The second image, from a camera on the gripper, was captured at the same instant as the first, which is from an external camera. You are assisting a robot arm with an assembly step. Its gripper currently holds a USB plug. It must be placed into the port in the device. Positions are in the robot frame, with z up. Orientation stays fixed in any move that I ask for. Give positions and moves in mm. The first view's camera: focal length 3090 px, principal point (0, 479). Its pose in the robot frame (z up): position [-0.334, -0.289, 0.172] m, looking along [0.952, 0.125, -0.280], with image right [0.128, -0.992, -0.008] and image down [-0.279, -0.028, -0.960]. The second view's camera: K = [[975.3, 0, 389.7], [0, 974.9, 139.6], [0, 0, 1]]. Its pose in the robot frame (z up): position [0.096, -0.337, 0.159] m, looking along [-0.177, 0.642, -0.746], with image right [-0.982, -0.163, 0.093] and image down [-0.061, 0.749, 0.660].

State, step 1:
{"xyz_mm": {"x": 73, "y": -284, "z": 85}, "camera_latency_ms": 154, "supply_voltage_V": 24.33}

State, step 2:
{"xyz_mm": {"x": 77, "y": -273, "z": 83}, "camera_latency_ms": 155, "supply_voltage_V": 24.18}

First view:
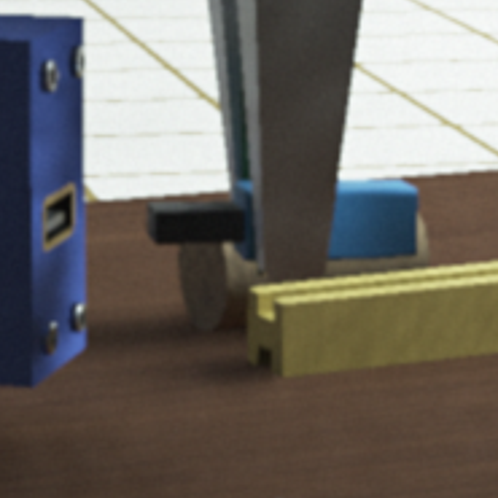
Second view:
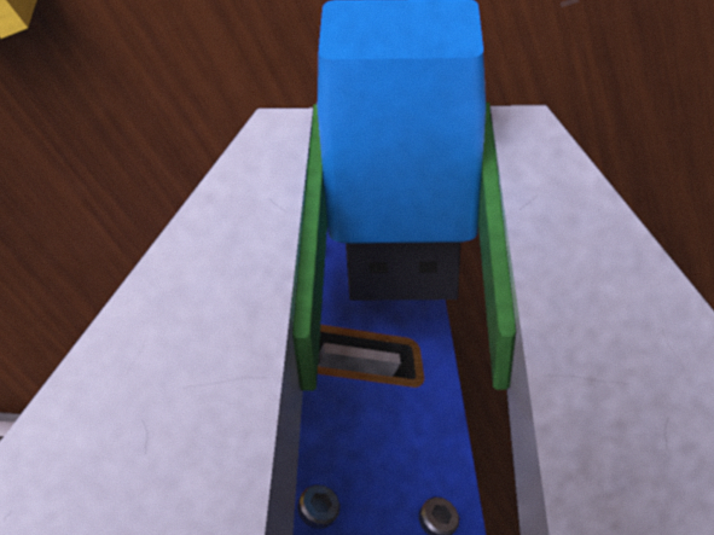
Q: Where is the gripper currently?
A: {"x": 77, "y": -273, "z": 83}
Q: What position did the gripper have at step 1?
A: {"x": 73, "y": -284, "z": 85}
